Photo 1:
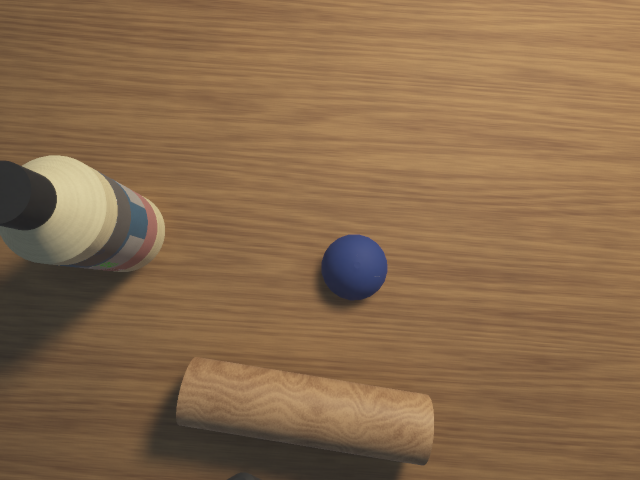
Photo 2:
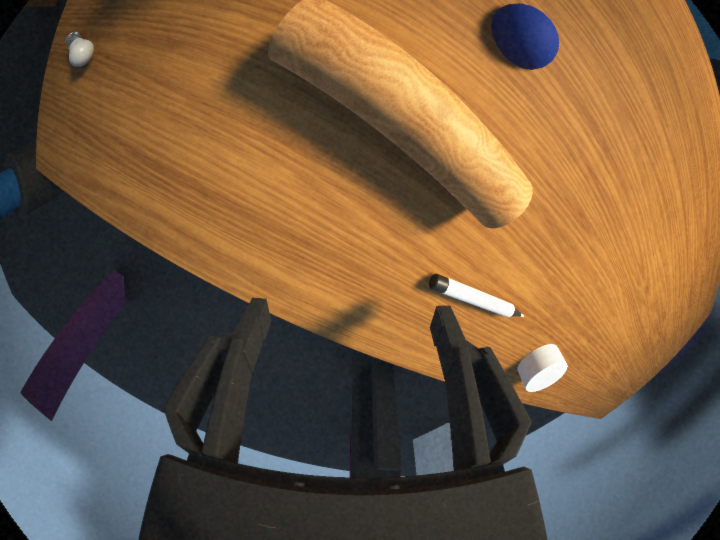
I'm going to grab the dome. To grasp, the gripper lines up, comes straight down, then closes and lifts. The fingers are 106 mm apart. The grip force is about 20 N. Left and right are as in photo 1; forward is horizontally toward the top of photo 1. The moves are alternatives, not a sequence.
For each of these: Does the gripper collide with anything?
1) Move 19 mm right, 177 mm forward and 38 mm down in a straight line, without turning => Yes.
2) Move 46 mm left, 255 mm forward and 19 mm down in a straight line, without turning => Yes.
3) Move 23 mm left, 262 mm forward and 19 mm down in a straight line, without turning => Yes.
